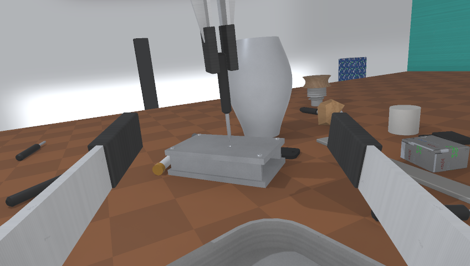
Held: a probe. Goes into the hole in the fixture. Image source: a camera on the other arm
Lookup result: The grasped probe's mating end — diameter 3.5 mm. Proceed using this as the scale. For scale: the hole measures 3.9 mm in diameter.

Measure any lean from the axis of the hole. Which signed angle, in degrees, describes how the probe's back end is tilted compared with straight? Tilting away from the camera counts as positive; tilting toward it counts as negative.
-6°
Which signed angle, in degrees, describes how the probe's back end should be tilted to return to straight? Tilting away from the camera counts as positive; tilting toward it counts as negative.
+6°
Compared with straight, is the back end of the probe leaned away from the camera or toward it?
Toward the camera
